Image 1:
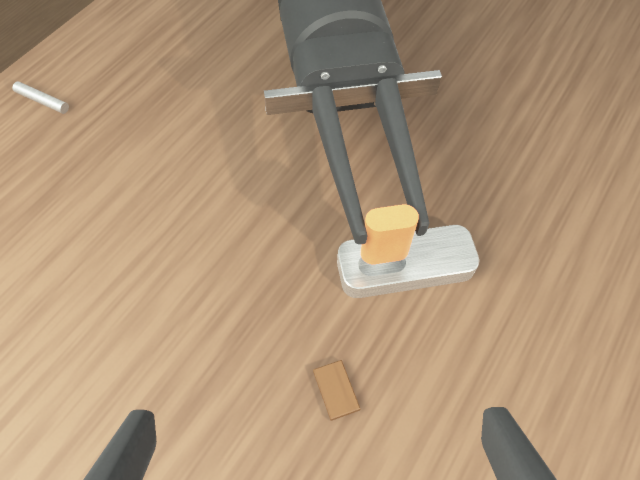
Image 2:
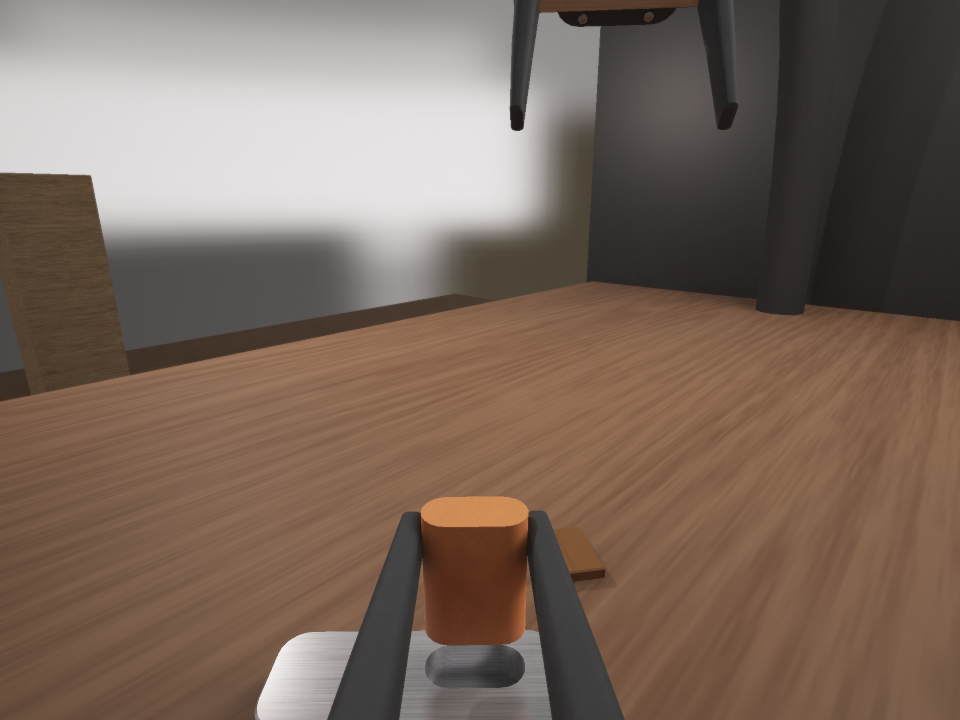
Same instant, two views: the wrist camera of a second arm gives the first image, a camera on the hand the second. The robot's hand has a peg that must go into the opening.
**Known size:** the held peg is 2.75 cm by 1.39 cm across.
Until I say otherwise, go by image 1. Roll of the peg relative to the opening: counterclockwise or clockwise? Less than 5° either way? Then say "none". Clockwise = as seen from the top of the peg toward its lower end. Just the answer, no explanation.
none
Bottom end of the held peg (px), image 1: (384, 251)
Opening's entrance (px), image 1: (382, 263)
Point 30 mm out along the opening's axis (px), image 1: (388, 236)
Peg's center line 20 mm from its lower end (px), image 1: (388, 233)
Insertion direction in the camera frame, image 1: [-0.02, 0.50, 0.87]
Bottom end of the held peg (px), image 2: (475, 625)
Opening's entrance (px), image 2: (475, 665)
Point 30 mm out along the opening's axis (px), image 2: (474, 575)
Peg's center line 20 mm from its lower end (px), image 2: (474, 562)
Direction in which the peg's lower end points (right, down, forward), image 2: [0.00, 0.96, 0.28]
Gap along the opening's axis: 14 mm
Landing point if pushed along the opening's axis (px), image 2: (475, 665)
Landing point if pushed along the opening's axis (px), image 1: (382, 263)
